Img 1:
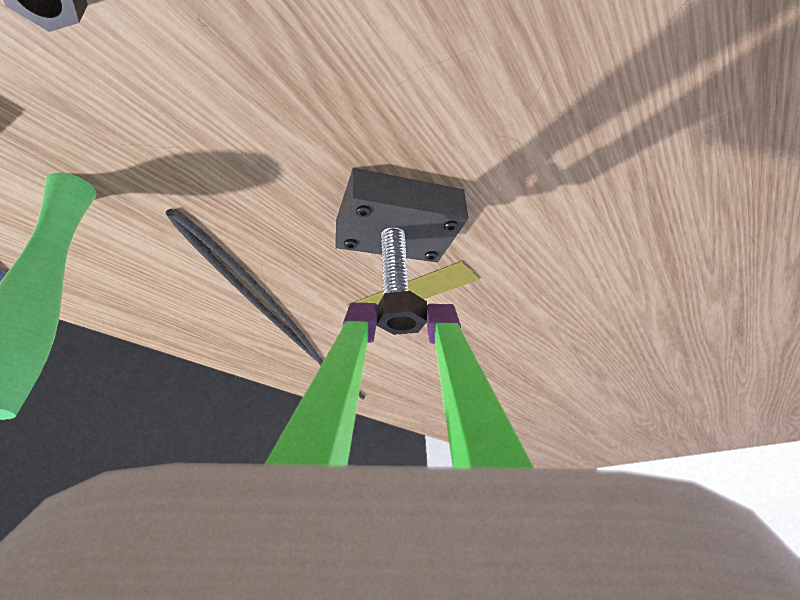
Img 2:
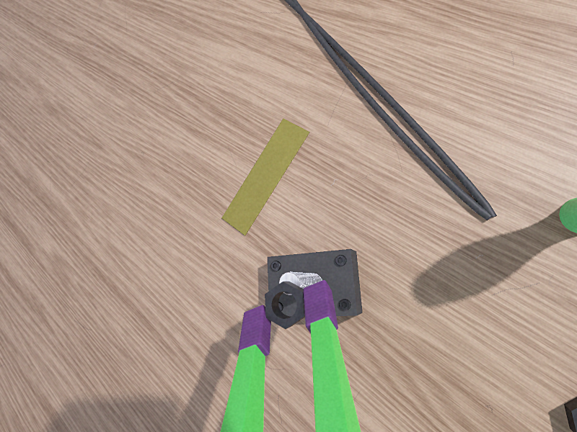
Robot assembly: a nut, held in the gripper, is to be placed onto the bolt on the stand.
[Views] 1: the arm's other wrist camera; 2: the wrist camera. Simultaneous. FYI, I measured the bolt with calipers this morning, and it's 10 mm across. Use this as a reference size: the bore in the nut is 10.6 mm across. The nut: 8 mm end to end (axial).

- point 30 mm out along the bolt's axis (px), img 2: (257, 284)
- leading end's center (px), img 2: (290, 303)
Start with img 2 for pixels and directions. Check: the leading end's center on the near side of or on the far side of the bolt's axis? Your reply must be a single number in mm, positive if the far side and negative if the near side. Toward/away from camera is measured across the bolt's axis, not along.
-1
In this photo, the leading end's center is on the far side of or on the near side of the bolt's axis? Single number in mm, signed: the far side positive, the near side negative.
-1
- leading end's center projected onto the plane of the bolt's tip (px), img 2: (292, 303)
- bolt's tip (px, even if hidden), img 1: (397, 308)
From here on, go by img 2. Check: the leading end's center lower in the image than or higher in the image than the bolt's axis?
lower
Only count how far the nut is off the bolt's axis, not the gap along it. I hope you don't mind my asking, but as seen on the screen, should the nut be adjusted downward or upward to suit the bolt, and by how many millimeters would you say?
Upward, 8 mm
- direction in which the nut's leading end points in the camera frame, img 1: [0.01, -0.85, 0.52]
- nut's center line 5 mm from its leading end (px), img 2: (286, 304)
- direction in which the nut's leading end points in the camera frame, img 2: [0.30, 0.17, 0.94]
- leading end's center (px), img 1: (401, 303)
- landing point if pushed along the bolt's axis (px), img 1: (401, 298)
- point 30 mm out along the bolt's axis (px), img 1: (401, 384)
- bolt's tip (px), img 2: (289, 283)
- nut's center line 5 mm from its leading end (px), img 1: (401, 315)
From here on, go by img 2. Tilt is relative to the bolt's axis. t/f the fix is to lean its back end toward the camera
false
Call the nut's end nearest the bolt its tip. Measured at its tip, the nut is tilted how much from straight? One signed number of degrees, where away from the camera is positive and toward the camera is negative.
+4°
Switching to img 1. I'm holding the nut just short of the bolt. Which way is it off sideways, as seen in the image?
Right.
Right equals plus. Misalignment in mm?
2 mm
